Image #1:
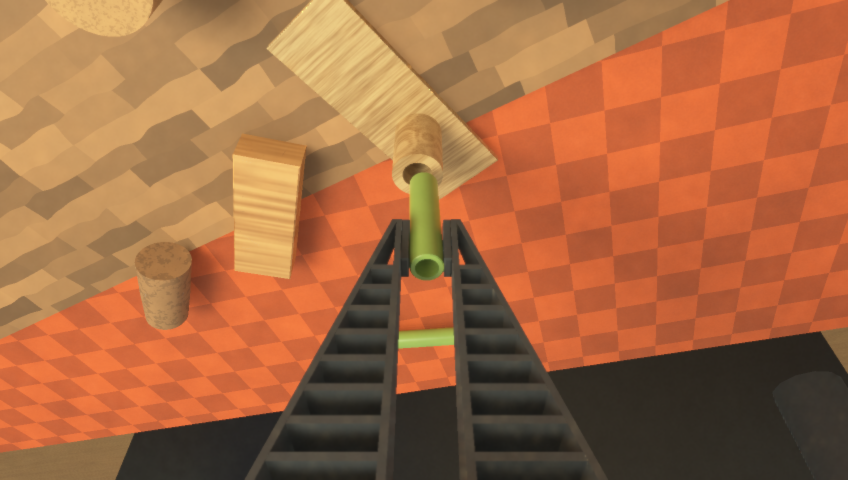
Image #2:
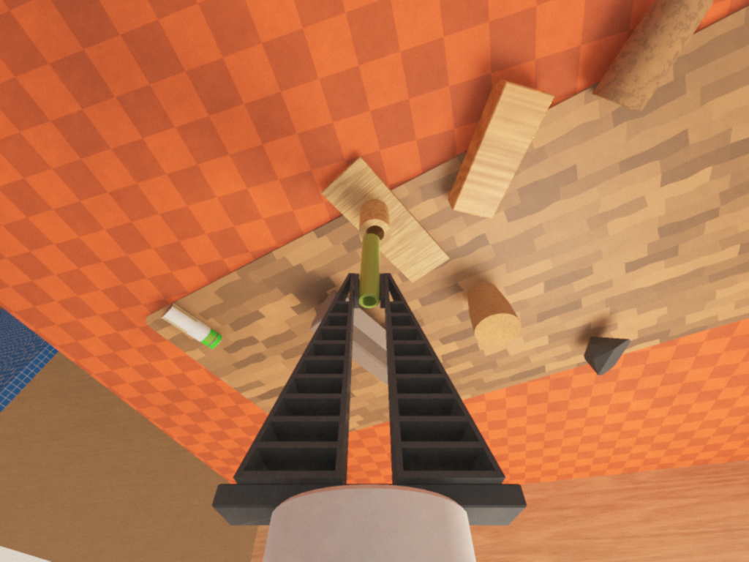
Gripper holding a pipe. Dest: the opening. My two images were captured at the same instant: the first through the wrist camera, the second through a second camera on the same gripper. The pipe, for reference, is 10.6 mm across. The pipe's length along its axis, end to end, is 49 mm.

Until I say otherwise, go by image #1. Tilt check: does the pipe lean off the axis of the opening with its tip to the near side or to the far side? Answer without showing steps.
far side
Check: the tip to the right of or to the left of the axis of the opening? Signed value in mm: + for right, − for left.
2.4
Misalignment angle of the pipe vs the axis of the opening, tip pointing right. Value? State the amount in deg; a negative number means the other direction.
-1
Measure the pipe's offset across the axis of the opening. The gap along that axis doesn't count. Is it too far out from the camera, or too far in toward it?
Too far in toward the camera, 0.8 mm.
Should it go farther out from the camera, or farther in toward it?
Farther out from the camera, 0.8 mm.
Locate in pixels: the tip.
[423, 184]
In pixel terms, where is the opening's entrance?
[417, 175]
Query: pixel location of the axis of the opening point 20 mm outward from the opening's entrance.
[416, 208]
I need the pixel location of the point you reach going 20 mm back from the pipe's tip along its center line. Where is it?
[424, 214]
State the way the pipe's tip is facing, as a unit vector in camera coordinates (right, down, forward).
[-0.02, -0.60, 0.80]
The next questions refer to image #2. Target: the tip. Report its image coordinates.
[371, 240]
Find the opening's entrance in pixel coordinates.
[374, 233]
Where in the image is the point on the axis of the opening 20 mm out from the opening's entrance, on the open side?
[375, 251]
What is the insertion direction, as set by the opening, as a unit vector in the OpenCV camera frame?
[0.00, -0.62, 0.79]
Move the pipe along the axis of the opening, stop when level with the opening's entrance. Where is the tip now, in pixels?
[371, 234]
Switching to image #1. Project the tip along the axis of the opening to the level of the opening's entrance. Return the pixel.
[423, 173]
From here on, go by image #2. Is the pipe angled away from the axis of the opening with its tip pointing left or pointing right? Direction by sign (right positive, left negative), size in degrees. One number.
2
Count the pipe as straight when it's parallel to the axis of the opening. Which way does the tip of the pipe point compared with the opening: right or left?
Right
